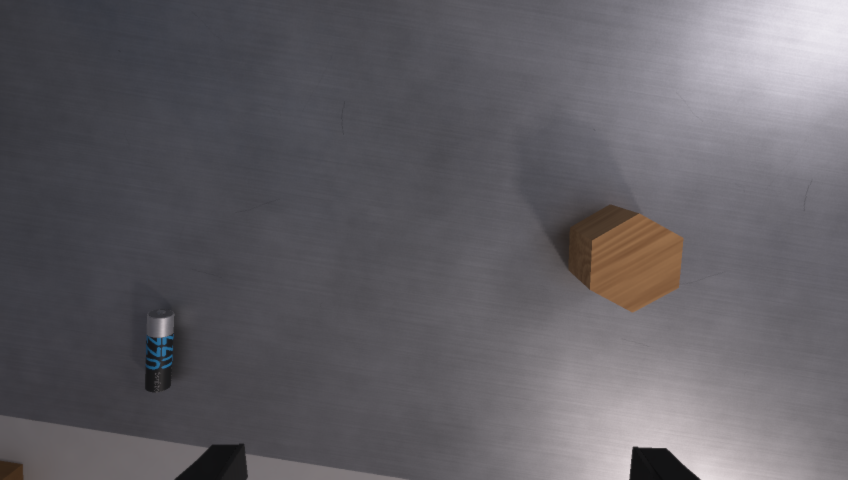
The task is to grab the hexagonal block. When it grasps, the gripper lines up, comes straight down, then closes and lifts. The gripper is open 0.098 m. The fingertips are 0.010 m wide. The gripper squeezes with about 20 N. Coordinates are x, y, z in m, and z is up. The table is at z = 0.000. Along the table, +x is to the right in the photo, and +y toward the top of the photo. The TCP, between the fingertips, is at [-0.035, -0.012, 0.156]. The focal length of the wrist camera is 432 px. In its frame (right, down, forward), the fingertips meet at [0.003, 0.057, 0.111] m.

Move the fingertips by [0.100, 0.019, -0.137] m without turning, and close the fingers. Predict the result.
It's held firmly, and lifts cleanly.

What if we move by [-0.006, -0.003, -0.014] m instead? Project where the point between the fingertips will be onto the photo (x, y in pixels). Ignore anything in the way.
[416, 434]

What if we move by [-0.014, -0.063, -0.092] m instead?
[407, 440]

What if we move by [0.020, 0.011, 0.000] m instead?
[516, 426]

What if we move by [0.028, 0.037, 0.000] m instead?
[553, 325]

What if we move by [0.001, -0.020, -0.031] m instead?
[438, 448]
